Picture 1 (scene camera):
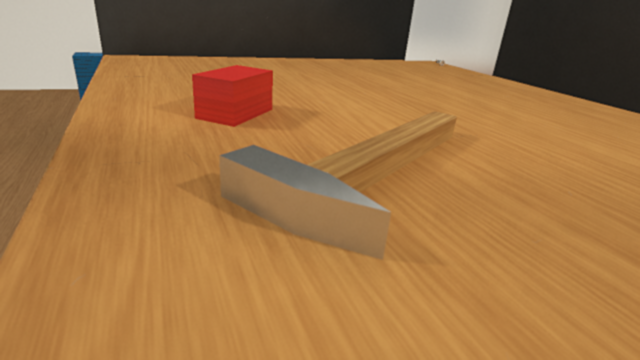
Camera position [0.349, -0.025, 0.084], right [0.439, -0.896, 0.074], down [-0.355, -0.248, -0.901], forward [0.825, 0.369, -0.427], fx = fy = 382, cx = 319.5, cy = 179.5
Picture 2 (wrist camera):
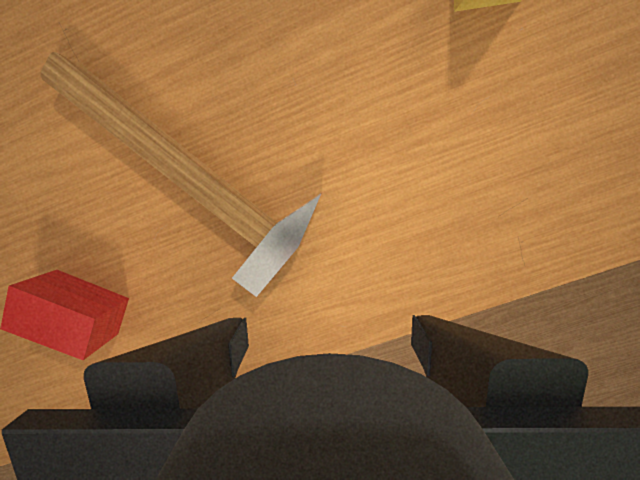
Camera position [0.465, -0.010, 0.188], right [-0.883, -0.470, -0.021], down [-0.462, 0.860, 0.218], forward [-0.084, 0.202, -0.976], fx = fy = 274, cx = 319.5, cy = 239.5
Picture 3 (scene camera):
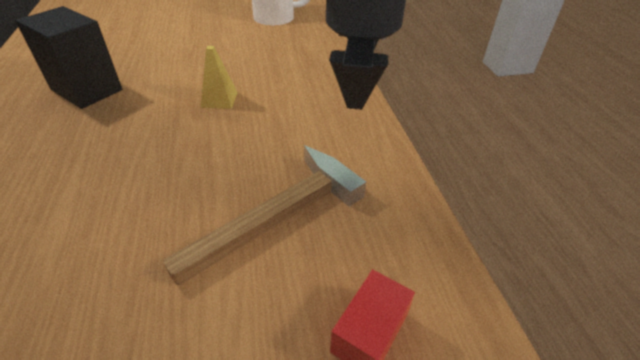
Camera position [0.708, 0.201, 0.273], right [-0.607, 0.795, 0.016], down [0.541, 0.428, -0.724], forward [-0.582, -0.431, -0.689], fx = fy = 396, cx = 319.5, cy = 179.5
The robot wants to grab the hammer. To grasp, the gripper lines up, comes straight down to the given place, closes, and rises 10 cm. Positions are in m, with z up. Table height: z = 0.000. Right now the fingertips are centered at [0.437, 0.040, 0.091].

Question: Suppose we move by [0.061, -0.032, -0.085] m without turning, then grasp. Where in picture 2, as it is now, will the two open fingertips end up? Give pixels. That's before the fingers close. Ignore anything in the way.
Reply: [220, 182] and [317, 180]

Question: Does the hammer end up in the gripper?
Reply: No
